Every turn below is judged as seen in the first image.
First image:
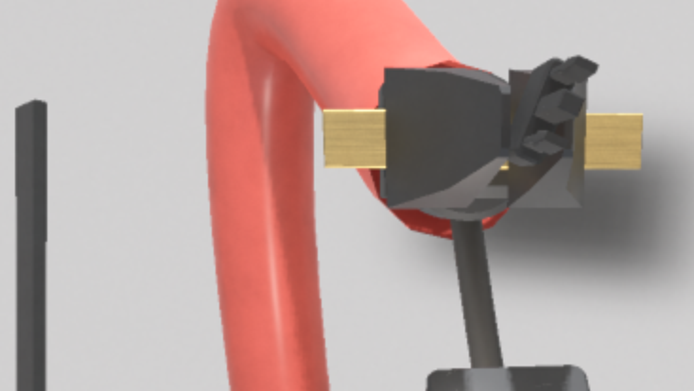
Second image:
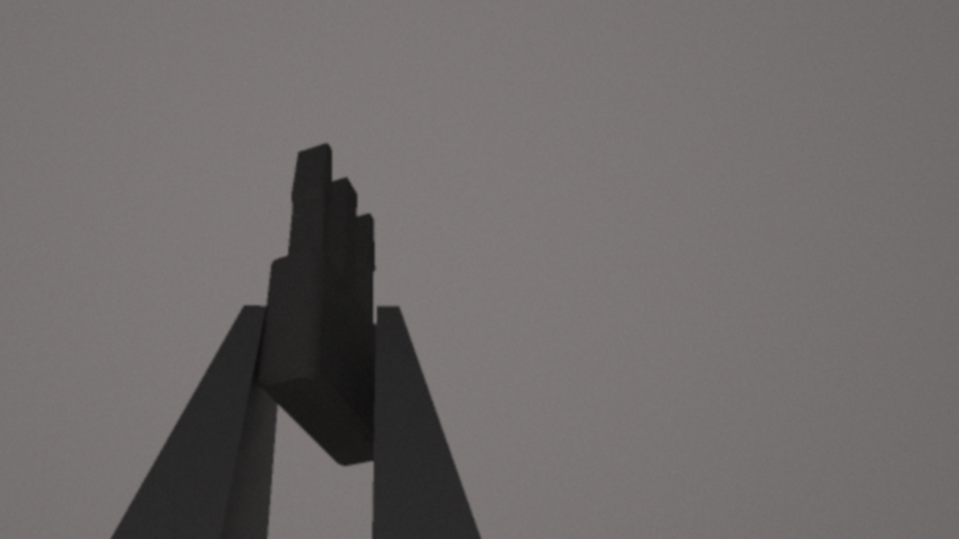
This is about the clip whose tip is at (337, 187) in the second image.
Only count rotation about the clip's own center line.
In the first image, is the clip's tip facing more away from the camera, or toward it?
toward
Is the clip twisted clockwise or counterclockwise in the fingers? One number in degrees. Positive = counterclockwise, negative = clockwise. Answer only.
-22
